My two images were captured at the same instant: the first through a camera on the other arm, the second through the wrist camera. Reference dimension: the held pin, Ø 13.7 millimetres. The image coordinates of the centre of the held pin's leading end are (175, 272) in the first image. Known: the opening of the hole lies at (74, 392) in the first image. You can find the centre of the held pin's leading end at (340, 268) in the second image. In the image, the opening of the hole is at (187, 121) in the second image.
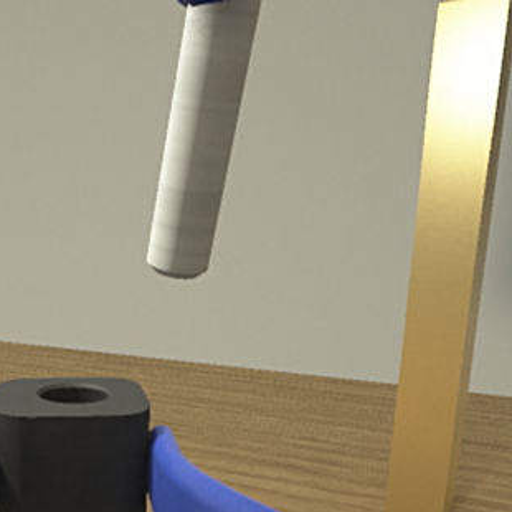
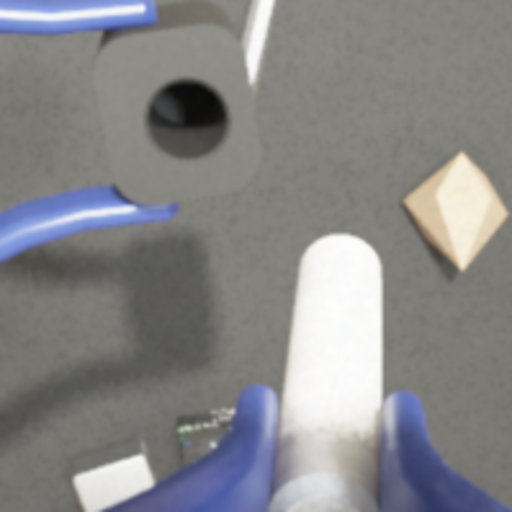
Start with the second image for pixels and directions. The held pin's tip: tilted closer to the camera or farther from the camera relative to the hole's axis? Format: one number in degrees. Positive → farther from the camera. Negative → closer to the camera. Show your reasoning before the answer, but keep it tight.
If it were straight, the held pin would be seen about 21° from end-on
It's seen about 26° from end-on
Its tail end leans 26 - 21 = 5° farther from the camera, so its tip points closer to the camera
So: -5
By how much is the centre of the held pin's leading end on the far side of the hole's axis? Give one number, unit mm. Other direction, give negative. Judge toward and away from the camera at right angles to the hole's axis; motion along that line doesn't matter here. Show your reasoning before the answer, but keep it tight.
The second image: tip at (340, 268), hole at (187, 121)
The first image: tip at (175, 272), hole at (74, 392)
Let g be the gap along the axis, d the offset away from the second image's camera, and s the offset to the right in the second image
s ≈ 17.8 mm
In the second image it looks 27.1 mm out along the axis: 0.21 g + 0.96 d - 0.19 s = 27.1
In the first image it looks 27.3 mm out along the axis: 0.96 g + 0.06 d + 0.27 s = 27.3
Solving: g = 21.7 mm, d = 27.0 mm
So: +27.0
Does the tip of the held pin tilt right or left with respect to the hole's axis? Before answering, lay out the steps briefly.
Tip at (340, 268)
50 mm back along its center line: (329, 431)
If it were straight, that would be at (394, 391)
The difference has a component of 74.1 px left
At about 7.49 px/mm, that's 74.1 / 7.49 = 9.9 mm
Its tail end leans asin(9.9 / 50) = 11° that way, so its tip points right
So: right
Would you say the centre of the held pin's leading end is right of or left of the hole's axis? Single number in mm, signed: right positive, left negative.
+17.8
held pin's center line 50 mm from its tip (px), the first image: (220, 25)
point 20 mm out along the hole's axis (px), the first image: (74, 295)
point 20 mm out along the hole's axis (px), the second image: (190, 147)
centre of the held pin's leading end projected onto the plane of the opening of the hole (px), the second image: (323, 230)
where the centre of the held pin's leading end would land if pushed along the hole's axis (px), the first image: (171, 365)
